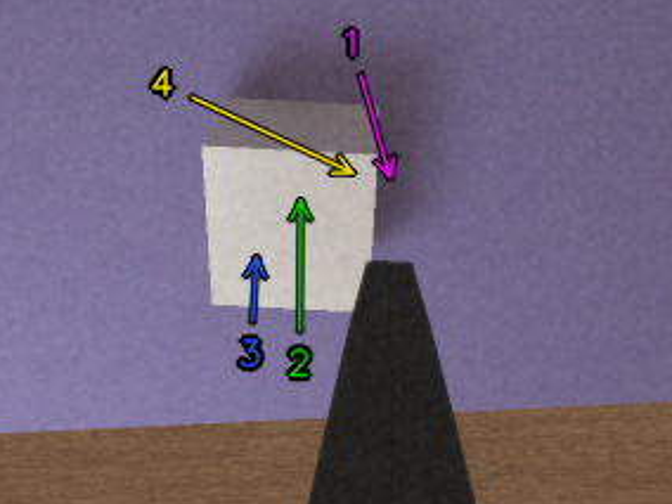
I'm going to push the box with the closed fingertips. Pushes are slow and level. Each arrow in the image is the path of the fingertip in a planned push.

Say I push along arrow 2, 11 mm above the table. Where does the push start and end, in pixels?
From (299, 331) to (300, 200)

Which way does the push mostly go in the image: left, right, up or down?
up

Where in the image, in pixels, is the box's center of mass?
(296, 204)

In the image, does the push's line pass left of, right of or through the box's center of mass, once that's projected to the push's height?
Through it

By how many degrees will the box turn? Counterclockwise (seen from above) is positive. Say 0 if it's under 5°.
0
